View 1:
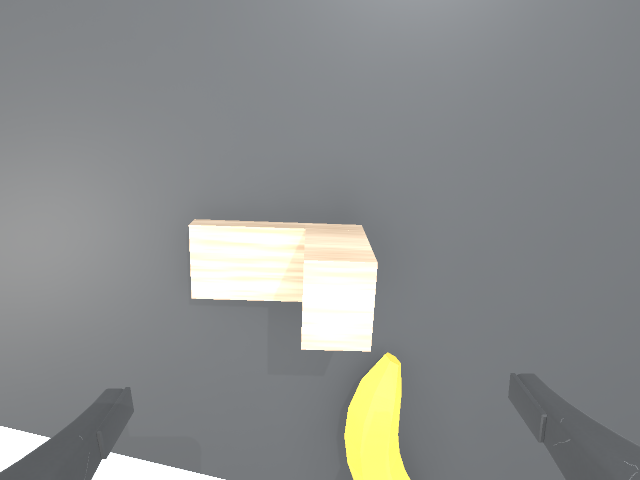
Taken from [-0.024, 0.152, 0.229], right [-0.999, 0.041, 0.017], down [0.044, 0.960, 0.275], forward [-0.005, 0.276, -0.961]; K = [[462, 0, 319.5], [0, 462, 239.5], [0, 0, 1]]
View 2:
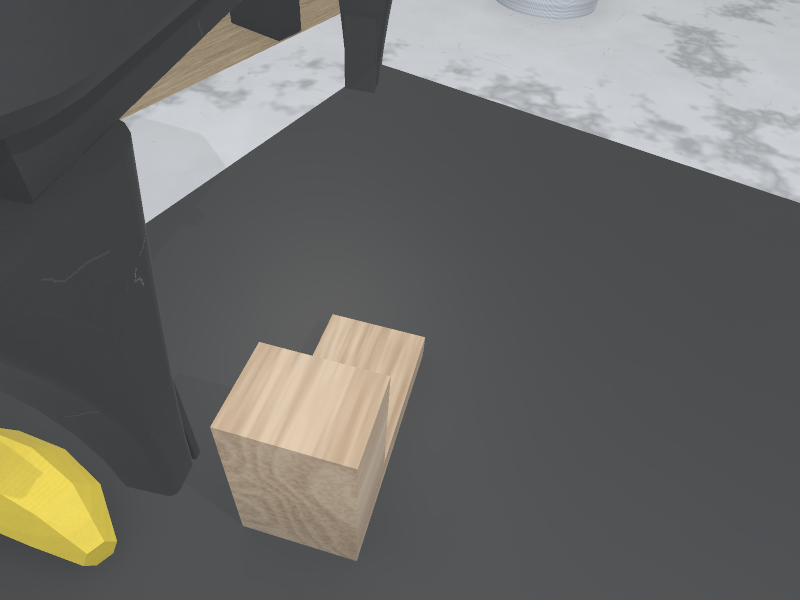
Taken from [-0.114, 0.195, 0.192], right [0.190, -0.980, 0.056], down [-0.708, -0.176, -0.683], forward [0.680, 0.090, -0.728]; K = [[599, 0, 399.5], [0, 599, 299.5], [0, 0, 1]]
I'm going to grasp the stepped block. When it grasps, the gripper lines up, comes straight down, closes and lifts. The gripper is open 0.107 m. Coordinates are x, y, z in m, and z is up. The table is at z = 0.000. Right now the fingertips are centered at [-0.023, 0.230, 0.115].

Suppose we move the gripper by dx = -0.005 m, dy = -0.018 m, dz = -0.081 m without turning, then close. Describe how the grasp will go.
It's held firmly, and lifts cleanly.

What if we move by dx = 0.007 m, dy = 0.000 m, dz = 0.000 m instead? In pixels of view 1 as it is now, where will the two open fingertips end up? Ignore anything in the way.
[106, 400] and [483, 386]

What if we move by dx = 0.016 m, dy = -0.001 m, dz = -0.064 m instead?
[151, 306] and [408, 297]

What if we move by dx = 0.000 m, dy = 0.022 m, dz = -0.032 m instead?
[174, 397] and [468, 387]
